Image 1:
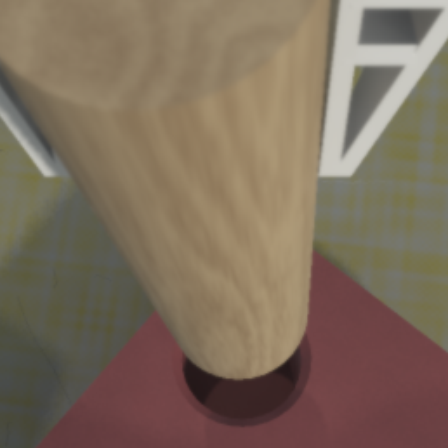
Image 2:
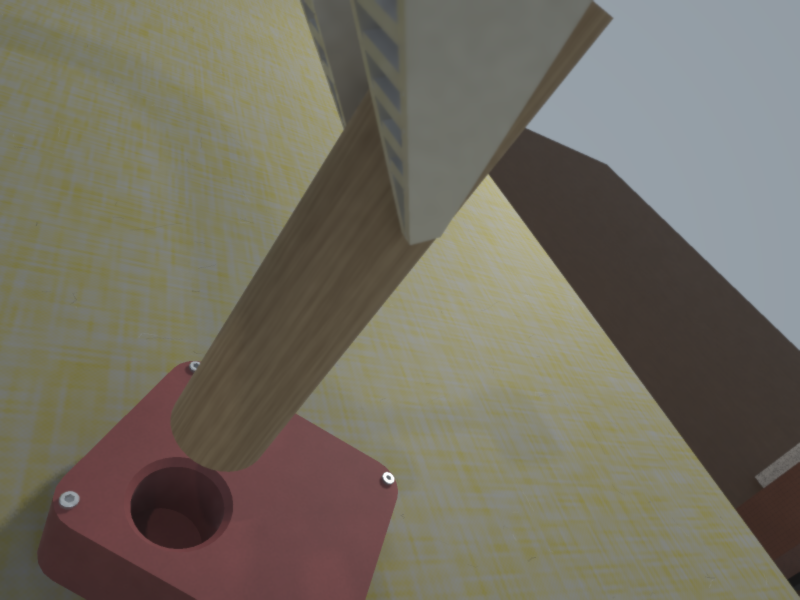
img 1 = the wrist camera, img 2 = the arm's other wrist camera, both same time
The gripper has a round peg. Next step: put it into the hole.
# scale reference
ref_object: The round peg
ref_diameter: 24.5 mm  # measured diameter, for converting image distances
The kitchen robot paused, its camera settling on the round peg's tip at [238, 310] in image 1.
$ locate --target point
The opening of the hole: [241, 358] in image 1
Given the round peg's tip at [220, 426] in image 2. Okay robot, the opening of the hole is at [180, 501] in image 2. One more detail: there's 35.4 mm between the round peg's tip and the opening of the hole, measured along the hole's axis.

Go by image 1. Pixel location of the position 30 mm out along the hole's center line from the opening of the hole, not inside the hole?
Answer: [246, 319]
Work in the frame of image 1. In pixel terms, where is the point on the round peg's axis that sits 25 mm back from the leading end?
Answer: [230, 277]
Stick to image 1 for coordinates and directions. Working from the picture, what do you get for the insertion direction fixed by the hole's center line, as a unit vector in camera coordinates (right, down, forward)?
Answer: [0.00, 0.24, 0.97]
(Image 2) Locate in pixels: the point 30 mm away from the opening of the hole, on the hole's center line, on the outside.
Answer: [213, 435]
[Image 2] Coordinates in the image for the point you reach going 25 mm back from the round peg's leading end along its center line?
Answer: [264, 364]
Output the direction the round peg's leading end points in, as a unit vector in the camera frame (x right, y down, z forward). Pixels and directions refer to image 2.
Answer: [-0.55, 0.67, 0.51]
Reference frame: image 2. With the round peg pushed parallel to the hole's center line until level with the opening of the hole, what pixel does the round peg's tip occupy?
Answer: [181, 506]
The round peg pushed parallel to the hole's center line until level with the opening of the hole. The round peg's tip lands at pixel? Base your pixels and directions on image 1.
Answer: [234, 357]
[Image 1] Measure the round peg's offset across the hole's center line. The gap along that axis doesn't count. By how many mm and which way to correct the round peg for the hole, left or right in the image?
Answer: 1 mm right
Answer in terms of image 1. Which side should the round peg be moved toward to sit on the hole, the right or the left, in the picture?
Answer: right
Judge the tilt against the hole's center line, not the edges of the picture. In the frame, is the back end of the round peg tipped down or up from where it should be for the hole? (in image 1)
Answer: down
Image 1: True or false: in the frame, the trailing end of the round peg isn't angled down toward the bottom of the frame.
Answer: False
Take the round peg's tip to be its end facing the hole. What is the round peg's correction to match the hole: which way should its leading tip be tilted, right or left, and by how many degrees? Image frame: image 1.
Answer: Left, 4 degrees
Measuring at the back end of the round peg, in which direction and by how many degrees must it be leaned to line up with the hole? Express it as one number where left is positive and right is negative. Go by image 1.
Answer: -4°
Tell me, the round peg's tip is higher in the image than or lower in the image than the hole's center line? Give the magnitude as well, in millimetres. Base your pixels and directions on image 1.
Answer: 0 mm
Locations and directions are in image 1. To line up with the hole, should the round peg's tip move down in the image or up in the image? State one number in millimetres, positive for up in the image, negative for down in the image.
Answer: 0
